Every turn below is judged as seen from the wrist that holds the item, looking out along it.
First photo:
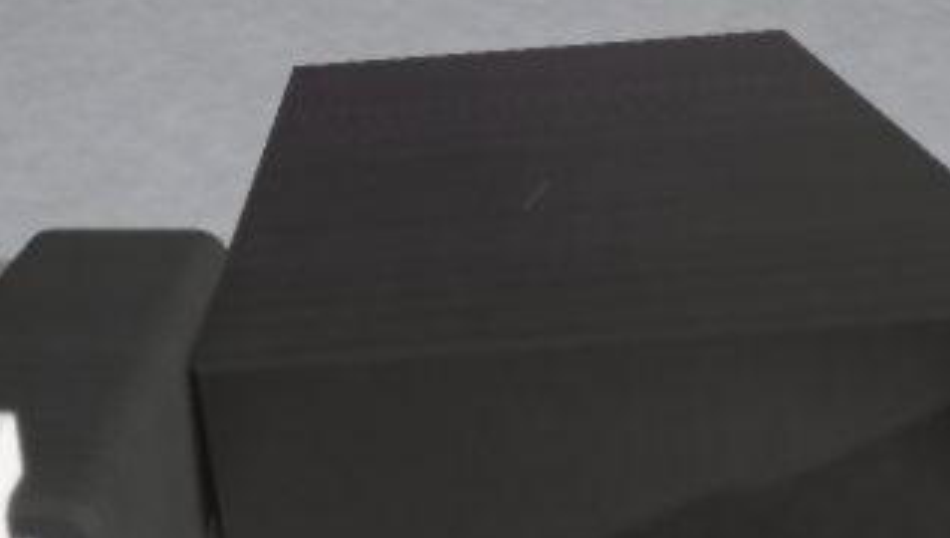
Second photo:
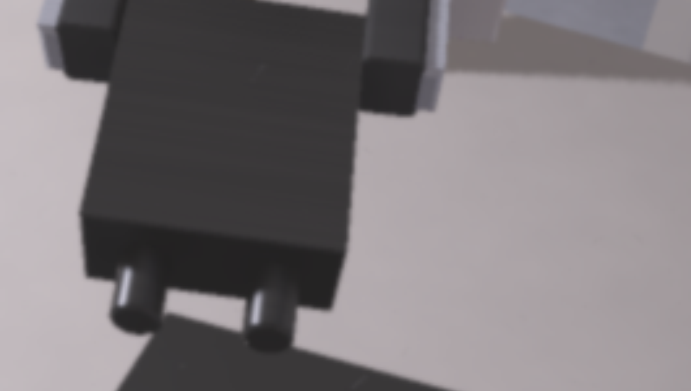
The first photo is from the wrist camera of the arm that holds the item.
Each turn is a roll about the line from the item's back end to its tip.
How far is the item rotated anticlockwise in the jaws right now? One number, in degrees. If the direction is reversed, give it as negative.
+4.0
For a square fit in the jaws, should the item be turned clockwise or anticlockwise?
Clockwise
